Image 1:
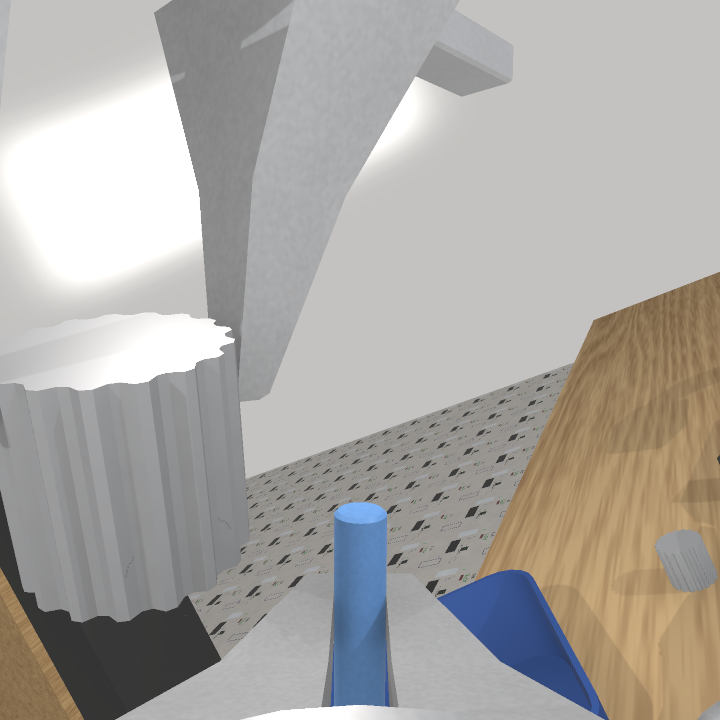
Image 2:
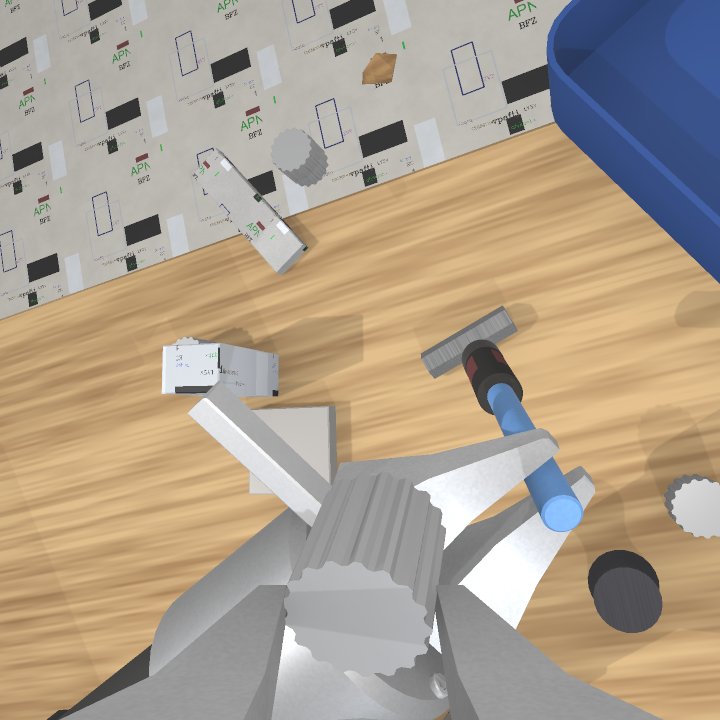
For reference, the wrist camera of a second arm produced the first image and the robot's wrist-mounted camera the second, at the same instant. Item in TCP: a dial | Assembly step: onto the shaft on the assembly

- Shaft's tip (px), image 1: (360, 510)
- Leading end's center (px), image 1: (141, 544)
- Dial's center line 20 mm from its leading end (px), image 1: (114, 364)
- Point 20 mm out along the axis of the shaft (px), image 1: (361, 370)
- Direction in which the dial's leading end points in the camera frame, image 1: [0.01, 0.94, 0.34]
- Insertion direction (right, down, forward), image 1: [-0.01, 0.99, 0.12]
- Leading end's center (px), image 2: (382, 524)
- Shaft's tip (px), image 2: (562, 515)
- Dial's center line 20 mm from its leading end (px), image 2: (357, 611)
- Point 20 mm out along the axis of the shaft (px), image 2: (598, 583)
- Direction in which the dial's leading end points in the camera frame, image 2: [0.21, -0.41, 0.89]
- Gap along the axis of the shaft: 5 mm
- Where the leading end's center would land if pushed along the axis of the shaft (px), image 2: (382, 510)
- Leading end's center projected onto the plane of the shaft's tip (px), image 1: (142, 587)

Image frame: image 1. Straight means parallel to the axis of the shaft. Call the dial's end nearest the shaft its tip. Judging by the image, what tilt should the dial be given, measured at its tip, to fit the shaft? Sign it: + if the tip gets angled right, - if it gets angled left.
-3°

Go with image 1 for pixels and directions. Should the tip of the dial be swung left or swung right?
It should be swung left.

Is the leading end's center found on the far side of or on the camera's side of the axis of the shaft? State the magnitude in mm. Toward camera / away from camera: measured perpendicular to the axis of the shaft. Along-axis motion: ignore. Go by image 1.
Camera's side, 20 mm

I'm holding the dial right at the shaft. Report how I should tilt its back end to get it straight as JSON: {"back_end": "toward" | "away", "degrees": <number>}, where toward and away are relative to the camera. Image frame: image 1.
{"back_end": "away", "degrees": 13}

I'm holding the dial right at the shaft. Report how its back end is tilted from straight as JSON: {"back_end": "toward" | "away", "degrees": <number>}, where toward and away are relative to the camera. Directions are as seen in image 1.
{"back_end": "toward", "degrees": 13}

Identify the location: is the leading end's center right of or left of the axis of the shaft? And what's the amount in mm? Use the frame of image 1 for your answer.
Left, 26 mm

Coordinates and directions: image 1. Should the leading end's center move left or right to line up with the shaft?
Right
